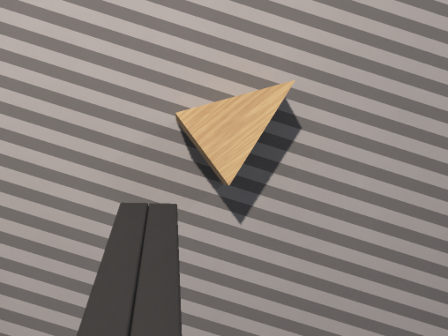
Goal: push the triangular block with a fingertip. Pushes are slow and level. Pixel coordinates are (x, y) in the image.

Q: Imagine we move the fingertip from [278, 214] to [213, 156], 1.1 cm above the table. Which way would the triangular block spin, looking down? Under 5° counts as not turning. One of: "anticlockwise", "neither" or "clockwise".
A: clockwise
